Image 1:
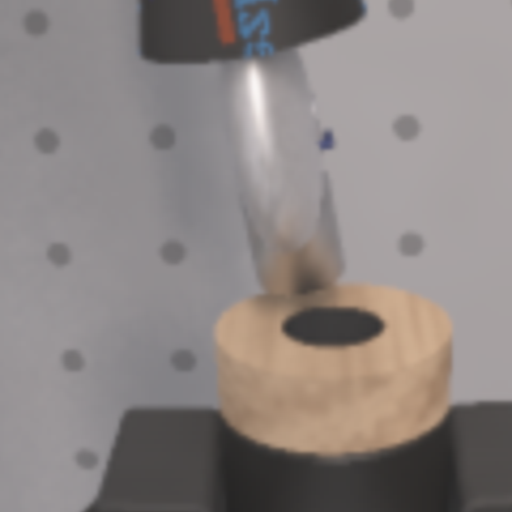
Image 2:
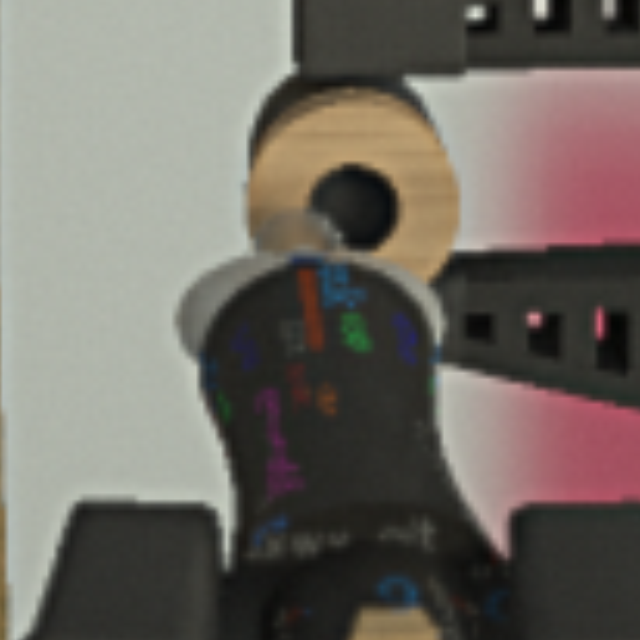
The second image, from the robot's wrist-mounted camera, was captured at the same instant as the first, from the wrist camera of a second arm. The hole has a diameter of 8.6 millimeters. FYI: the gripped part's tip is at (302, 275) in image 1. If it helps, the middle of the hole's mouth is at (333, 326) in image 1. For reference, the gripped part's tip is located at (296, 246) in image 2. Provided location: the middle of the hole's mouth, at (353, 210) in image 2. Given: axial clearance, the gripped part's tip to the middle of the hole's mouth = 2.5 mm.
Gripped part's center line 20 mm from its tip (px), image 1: (257, 53)
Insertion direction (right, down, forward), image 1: [0.02, 0.99, 0.17]
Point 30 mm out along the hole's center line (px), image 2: (372, 318)
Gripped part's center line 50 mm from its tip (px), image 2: (359, 584)
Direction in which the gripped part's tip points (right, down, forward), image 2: [-0.10, -0.27, 0.96]
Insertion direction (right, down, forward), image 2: [-0.04, -0.12, 0.99]
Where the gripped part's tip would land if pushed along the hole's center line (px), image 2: (295, 238)
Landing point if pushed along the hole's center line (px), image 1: (302, 302)
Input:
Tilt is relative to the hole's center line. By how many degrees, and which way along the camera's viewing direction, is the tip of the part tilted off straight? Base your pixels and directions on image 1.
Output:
4° away from the camera
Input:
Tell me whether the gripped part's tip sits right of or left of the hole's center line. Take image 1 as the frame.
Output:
Left
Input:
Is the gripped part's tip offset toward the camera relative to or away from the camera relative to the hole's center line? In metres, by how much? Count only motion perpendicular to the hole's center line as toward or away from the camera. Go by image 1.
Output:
Away, 0.005 m
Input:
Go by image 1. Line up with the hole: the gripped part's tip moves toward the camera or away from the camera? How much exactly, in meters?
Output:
Toward, 0.005 m
